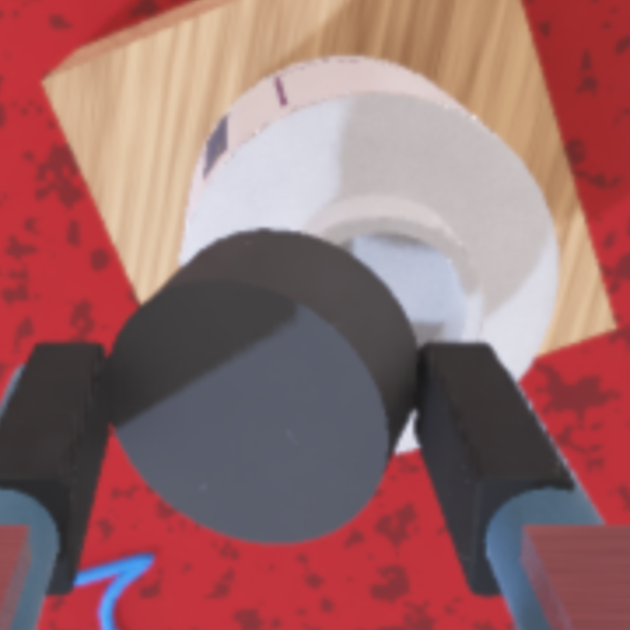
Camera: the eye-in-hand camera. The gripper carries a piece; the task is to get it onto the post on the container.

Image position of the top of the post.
(379, 316)
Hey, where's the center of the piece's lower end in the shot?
(286, 356)
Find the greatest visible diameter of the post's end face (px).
204
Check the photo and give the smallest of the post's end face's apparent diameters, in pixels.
188
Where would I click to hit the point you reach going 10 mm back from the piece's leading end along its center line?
(262, 389)
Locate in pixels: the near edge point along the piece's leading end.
(250, 228)
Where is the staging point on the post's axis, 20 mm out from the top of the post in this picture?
(396, 361)
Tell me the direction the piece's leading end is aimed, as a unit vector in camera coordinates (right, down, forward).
[0.37, -0.44, 0.82]
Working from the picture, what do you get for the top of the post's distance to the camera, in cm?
18.6 cm
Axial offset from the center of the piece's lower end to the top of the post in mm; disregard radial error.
24 mm
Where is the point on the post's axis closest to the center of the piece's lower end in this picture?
(400, 371)
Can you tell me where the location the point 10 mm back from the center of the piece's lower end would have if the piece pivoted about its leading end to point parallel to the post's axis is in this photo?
(289, 383)
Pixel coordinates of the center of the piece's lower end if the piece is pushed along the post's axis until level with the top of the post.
(279, 303)
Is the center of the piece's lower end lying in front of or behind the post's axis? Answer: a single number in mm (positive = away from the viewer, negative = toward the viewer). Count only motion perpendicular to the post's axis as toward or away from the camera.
-7
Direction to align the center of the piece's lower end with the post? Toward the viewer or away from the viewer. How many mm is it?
7 mm away
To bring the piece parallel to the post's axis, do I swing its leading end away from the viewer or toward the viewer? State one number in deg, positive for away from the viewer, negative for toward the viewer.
1.2
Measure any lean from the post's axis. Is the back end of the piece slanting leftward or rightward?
It slants leftward.
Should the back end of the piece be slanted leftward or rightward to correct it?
It should be slanted rightward.
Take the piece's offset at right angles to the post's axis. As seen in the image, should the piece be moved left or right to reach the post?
Right
